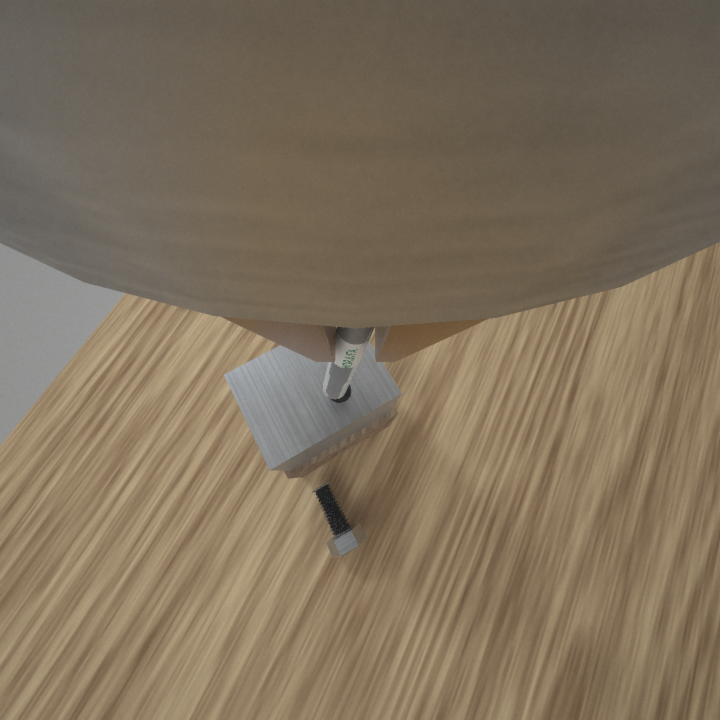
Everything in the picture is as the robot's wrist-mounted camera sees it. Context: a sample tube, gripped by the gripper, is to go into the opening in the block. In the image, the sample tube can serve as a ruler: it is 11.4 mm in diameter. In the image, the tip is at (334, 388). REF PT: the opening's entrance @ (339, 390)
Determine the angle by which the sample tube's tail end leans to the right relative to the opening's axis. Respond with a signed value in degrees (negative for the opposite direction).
9
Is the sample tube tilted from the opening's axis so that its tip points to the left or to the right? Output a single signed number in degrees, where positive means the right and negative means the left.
-9
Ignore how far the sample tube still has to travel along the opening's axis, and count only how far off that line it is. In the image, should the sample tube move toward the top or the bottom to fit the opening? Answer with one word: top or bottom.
top
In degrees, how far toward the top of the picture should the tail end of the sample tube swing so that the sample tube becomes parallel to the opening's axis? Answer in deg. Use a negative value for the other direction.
-5
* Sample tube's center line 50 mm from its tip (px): (349, 345)
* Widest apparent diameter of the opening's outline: 24 px
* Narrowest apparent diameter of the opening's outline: 23 px
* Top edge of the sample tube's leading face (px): (334, 378)
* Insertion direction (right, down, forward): [-0.01, 0.31, 0.95]
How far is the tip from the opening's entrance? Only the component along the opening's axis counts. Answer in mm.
Unclear when looking along the axis: roughly 0 to 17 mm. A look from the side would settle it.
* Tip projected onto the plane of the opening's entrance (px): (335, 394)
